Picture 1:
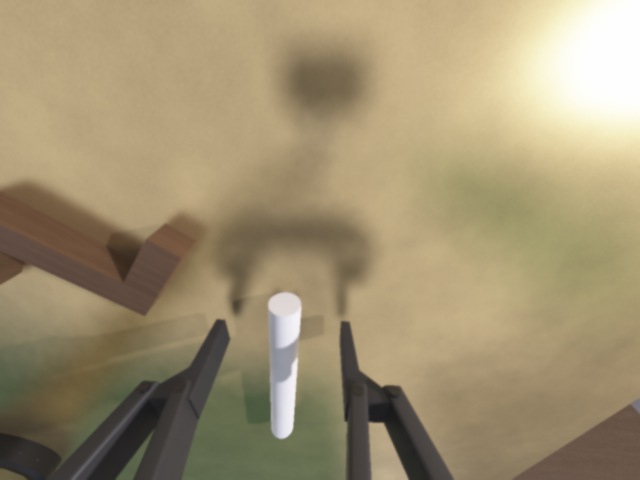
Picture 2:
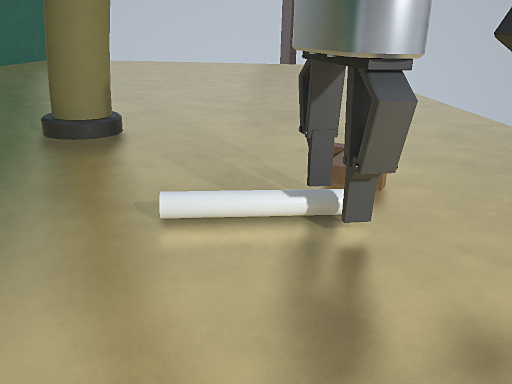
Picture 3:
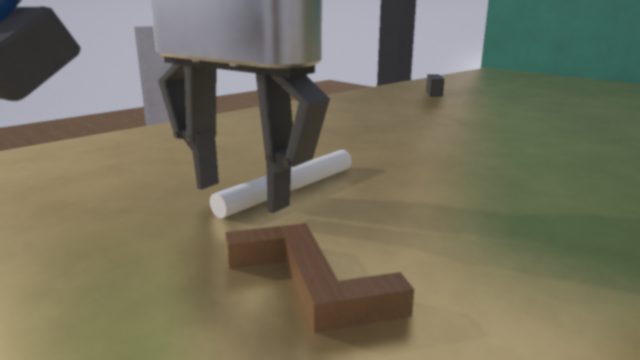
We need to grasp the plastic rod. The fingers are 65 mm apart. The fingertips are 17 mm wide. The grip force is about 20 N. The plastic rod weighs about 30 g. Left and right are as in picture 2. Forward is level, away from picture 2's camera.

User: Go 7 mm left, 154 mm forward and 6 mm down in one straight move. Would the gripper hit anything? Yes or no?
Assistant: Yes
